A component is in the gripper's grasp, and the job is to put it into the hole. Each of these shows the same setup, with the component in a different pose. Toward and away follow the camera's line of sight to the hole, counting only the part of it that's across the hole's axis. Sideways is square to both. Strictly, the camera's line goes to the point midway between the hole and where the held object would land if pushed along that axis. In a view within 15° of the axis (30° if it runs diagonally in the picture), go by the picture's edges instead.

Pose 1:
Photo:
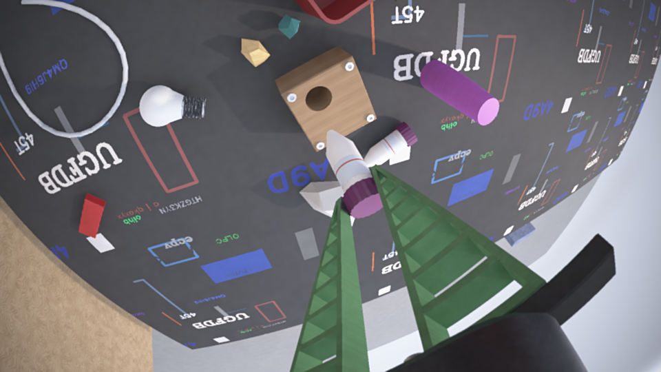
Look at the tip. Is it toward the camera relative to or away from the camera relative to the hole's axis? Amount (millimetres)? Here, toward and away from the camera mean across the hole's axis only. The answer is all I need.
Away, 12.3 mm
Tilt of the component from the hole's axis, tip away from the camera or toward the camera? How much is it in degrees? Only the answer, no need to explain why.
Toward, 13°
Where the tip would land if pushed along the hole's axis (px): [319, 115]
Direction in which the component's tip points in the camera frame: [-0.37, -0.77, 0.52]
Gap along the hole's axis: 26.7 mm

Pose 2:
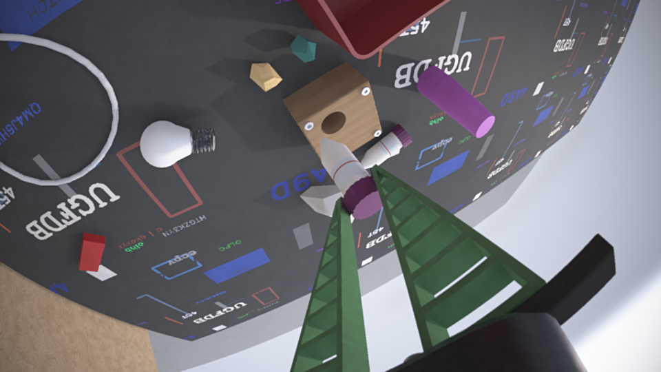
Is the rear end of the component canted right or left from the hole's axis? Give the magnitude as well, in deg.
Right, 1°
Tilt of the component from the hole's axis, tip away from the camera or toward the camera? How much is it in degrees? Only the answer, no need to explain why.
Away, 2°
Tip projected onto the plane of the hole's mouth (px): [316, 131]
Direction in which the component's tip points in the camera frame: [-0.46, -0.68, 0.57]
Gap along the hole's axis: 10.6 mm

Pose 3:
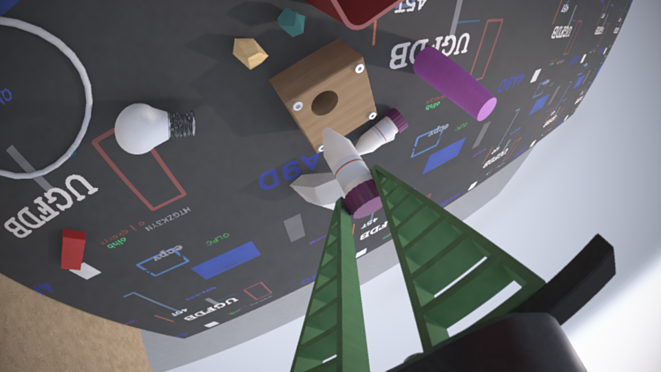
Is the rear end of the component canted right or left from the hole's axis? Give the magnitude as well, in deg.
Left, 5°
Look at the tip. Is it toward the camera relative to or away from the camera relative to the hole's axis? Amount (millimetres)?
Away, 9.4 mm
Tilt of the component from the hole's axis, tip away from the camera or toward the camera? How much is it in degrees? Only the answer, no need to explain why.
Toward, 4°
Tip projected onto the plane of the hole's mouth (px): [318, 120]
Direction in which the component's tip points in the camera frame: [-0.43, -0.79, 0.43]
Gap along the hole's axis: 10.9 mm

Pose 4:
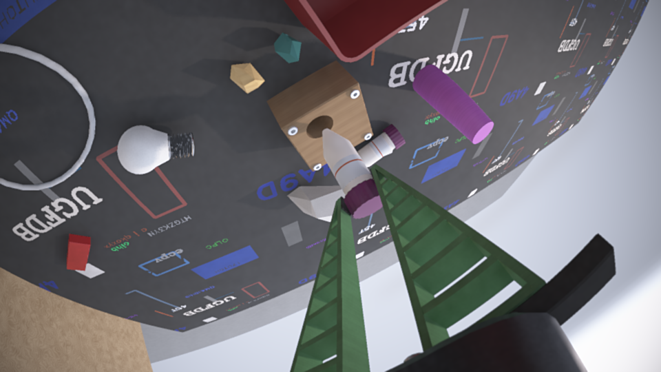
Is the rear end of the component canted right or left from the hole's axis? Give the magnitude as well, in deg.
Left, 2°
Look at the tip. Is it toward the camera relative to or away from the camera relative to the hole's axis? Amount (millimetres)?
Away, 0.9 mm
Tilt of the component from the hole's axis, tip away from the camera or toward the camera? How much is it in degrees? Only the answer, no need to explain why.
Toward, 3°
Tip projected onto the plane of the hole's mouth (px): [322, 126]
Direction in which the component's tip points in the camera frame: [-0.43, -0.78, 0.45]
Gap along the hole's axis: 5.0 mm

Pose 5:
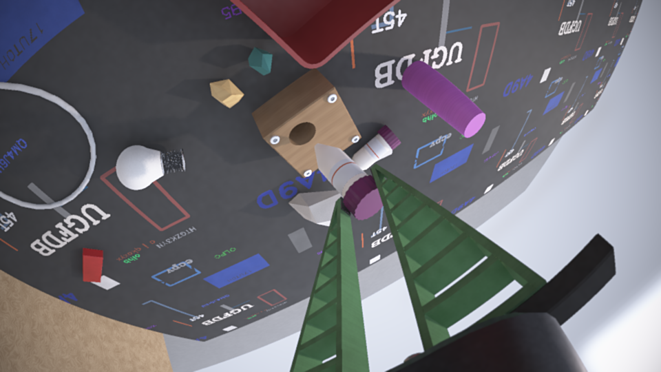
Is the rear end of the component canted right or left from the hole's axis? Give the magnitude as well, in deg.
Right, 7°
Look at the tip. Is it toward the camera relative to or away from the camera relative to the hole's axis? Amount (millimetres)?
Away, 8.1 mm
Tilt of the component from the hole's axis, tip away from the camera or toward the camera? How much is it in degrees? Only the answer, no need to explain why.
Away, 3°
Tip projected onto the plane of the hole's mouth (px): [311, 137]
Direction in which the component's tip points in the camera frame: [-0.53, -0.61, 0.60]
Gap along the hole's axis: 10.2 mm

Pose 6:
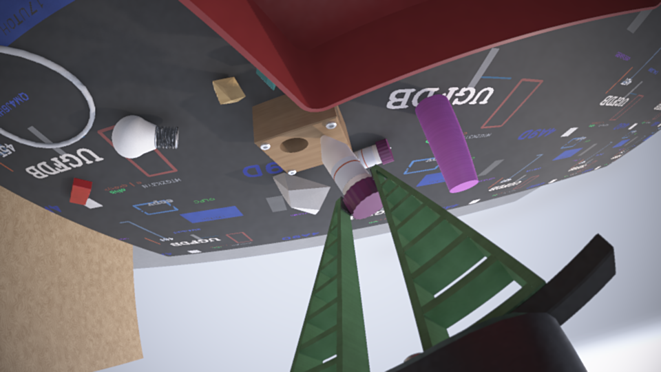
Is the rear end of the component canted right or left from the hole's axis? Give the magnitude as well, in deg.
Right, 17°
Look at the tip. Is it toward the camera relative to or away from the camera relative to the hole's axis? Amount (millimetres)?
Toward, 4.9 mm
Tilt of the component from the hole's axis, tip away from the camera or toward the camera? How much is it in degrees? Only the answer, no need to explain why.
Away, 14°
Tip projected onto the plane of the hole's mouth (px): [323, 136]
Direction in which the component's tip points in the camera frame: [-0.45, -0.71, 0.54]
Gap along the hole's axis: 1.1 mm

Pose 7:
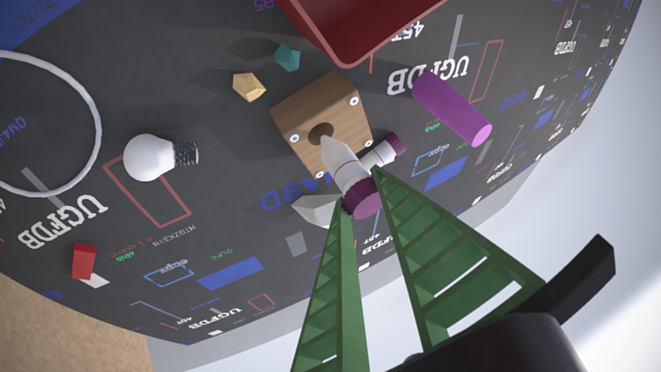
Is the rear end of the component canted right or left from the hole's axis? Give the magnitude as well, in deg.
0°
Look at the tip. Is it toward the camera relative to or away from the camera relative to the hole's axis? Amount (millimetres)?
0.0 mm
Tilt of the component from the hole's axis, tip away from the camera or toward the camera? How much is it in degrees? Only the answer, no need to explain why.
0°
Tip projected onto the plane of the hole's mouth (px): [320, 134]
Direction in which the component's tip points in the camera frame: [-0.45, -0.71, 0.54]
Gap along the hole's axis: 4.2 mm

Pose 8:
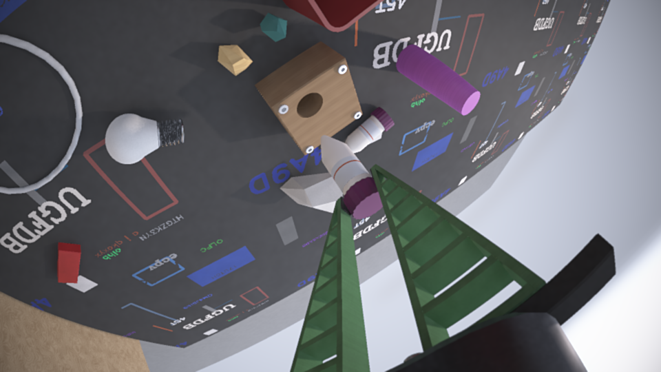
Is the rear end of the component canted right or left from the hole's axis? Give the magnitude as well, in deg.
Left, 4°
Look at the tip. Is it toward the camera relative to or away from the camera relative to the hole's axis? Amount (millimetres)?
Away, 16.0 mm
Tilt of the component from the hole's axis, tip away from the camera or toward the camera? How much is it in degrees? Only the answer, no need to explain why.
Away, 4°
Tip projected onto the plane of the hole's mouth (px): [311, 124]
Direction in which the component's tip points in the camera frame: [-0.45, -0.71, 0.54]
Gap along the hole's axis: 16.4 mm
